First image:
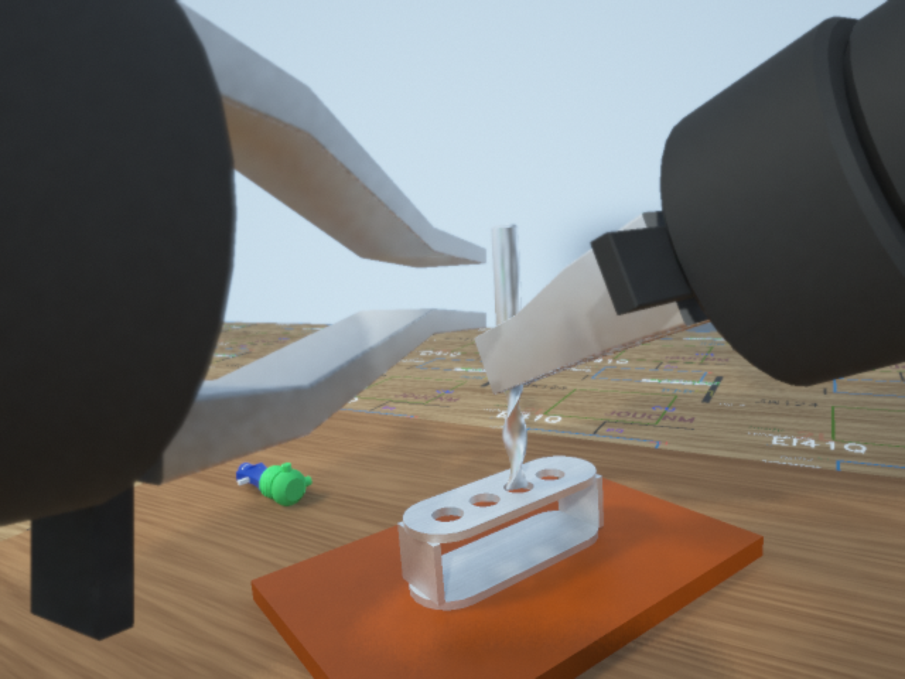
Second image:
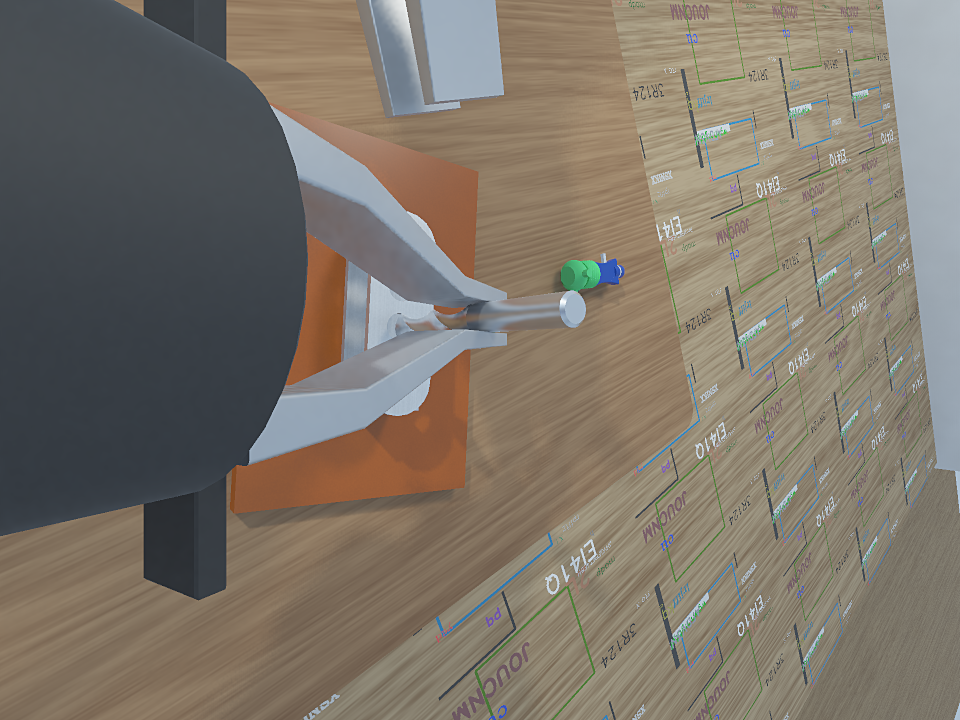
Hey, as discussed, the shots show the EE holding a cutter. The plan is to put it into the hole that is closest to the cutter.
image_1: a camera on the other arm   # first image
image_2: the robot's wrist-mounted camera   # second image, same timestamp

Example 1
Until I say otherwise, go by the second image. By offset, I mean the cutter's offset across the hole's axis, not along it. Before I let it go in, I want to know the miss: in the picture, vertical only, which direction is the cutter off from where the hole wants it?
Up
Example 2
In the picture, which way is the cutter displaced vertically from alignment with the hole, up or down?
Up
